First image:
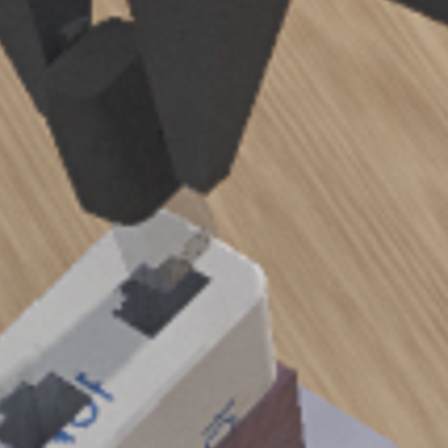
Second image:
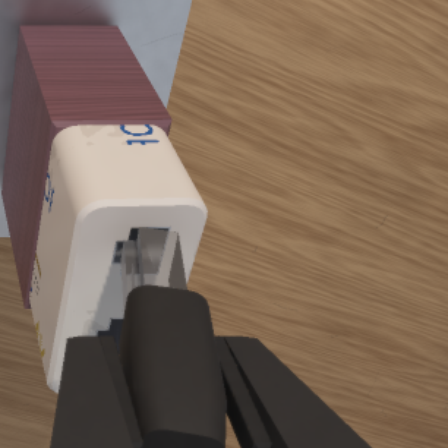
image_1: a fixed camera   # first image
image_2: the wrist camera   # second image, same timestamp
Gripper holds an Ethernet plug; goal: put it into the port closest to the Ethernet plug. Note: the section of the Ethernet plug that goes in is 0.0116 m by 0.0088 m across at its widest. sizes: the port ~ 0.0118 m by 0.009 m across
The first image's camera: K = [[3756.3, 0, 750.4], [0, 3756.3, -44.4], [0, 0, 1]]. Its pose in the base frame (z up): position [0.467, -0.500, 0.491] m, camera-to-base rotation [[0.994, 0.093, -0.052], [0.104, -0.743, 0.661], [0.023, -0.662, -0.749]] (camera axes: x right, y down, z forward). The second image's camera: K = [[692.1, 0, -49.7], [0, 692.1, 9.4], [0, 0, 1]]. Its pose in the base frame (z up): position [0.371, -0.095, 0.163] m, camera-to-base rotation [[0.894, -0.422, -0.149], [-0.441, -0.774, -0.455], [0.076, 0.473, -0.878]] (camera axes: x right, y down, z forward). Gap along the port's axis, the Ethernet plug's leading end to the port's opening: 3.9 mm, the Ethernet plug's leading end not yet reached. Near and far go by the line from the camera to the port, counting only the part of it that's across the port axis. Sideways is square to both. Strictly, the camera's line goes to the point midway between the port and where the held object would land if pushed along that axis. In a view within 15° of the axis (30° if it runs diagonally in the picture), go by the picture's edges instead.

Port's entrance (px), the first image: [161, 296]
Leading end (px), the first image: [176, 259]
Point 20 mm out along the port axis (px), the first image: [147, 206]
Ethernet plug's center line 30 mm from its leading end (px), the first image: [114, 97]
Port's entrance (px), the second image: [144, 251]
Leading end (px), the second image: [153, 252]
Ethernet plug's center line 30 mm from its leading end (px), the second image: [172, 414]
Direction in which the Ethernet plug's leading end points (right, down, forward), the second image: [0.17, -0.44, 0.88]
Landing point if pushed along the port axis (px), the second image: [146, 236]
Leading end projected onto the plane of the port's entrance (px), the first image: [178, 276]
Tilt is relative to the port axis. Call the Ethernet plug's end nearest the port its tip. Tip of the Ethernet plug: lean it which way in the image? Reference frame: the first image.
Left
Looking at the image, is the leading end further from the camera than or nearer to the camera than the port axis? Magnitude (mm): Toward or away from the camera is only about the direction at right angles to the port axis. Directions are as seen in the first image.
Further, 2.9 mm
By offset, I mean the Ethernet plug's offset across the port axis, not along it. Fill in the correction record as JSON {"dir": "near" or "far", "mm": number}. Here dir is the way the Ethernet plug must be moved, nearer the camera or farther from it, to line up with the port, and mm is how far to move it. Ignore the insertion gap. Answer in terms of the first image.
{"dir": "near", "mm": 2.9}
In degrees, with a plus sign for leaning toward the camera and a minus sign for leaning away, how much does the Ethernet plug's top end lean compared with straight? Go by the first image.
-11.3°
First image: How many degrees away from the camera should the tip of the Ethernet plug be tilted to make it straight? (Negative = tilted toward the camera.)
11.3°
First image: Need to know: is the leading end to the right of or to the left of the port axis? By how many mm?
Right, 2.7 mm
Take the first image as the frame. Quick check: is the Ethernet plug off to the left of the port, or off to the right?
It's off to the right.
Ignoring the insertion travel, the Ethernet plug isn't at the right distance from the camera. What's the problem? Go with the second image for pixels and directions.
It's too close to the camera.
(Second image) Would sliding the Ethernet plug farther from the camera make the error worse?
No
